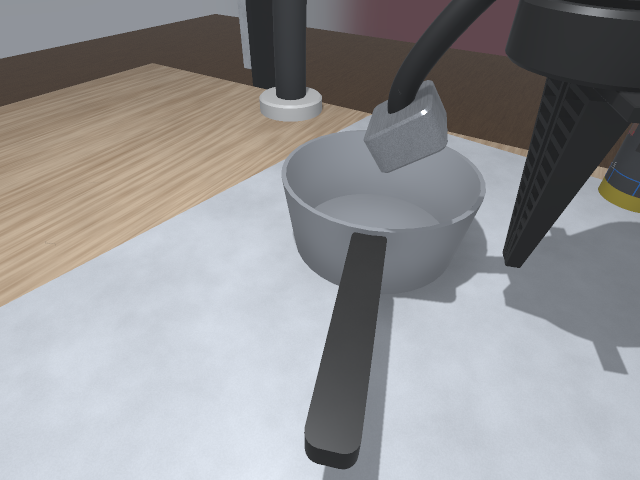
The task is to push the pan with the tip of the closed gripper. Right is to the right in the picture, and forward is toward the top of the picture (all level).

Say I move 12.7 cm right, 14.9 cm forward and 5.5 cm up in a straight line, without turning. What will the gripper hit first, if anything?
Nothing
